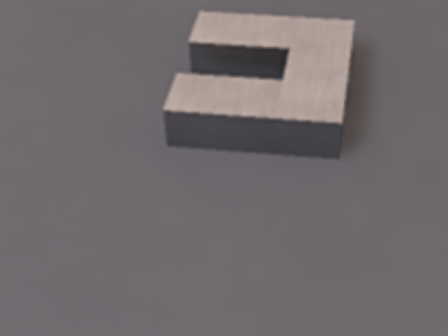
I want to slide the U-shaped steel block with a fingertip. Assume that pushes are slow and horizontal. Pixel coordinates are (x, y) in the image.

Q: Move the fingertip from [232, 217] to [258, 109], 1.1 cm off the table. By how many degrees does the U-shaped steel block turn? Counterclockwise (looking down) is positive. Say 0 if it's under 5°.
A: 0
